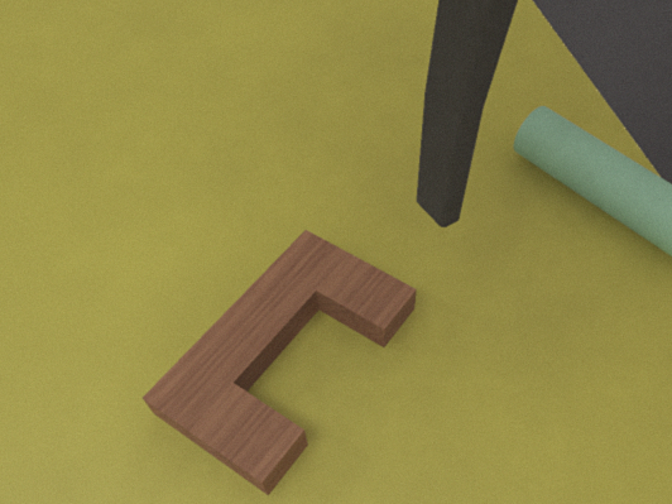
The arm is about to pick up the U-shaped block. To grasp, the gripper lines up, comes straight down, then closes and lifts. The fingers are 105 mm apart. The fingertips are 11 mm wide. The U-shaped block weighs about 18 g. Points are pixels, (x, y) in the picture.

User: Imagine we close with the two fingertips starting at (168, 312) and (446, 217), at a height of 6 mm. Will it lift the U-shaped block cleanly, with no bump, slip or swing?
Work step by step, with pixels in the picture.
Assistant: Way in: clear.
The fingers overlap it by 5 mm from their tips.
They meet a corner or a slope.
That's too steep for friction to hold.
Answer: No
